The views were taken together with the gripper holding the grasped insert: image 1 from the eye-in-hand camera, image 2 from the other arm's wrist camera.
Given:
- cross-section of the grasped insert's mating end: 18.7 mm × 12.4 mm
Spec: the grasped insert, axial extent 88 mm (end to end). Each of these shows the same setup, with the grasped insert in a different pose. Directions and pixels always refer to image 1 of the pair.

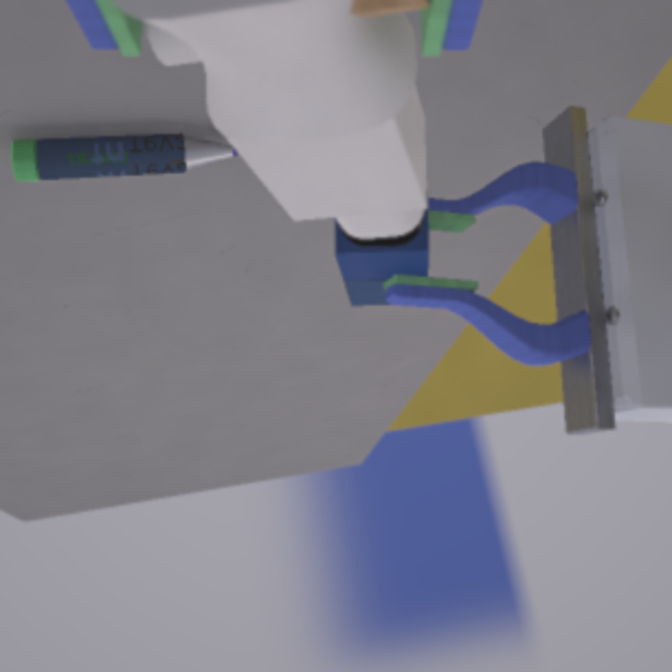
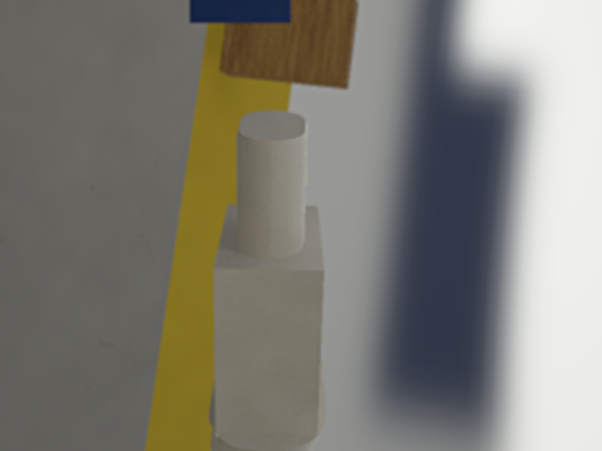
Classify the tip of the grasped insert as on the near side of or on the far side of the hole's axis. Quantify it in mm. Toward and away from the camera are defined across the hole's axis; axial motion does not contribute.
Near side, 4.9 mm
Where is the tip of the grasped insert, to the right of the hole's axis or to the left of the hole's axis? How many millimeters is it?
Right, 0.3 mm
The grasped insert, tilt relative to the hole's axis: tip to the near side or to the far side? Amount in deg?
Near side, 2°
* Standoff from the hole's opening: 18.2 mm

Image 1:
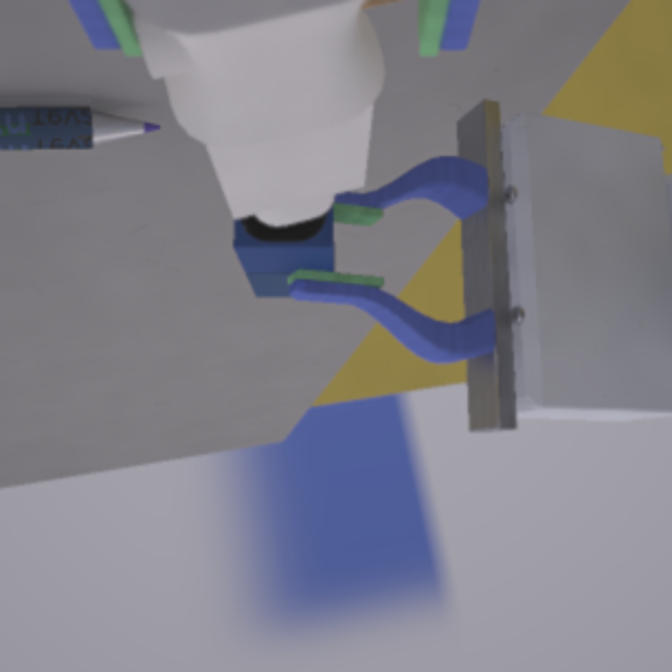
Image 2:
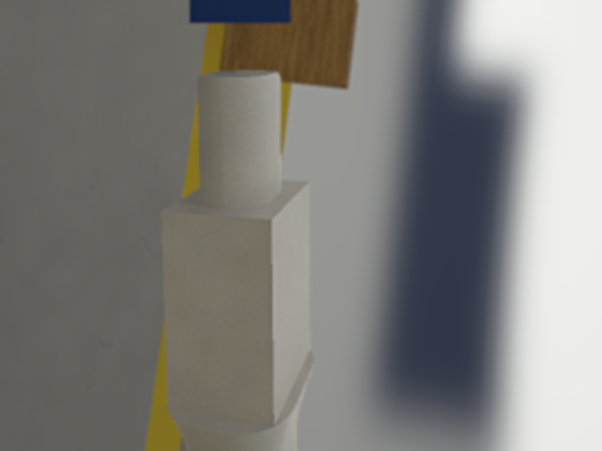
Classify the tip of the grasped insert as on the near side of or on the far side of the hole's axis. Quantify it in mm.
Far side, 0.3 mm
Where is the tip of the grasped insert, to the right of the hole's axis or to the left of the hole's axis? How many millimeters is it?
Right, 2.8 mm
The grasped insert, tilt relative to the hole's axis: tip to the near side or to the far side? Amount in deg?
Far side, 1°
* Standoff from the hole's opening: 8.8 mm

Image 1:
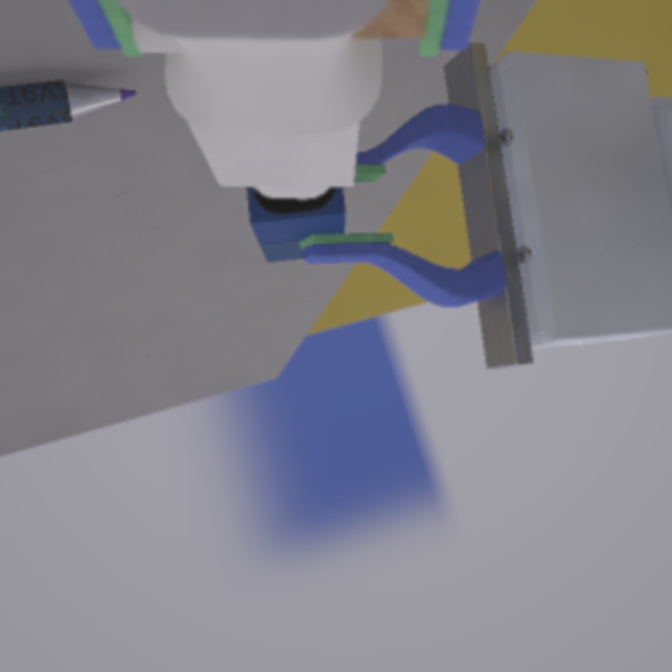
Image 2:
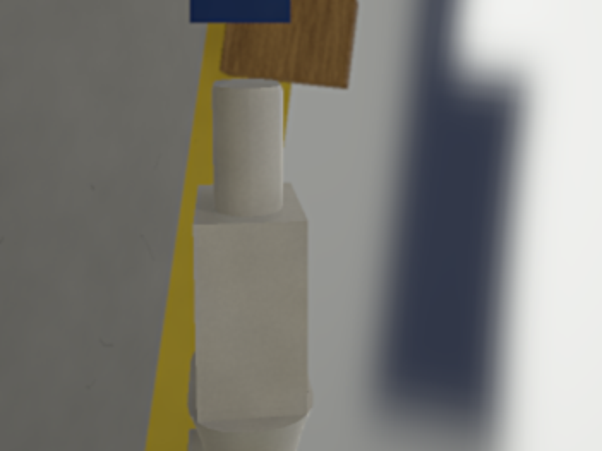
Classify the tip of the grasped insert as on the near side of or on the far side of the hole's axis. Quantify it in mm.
Near side, 0.2 mm
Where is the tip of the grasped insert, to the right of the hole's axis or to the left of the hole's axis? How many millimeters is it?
Right, 0.1 mm
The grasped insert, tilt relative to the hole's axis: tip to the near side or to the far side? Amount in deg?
0°
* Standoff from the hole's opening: 10.8 mm
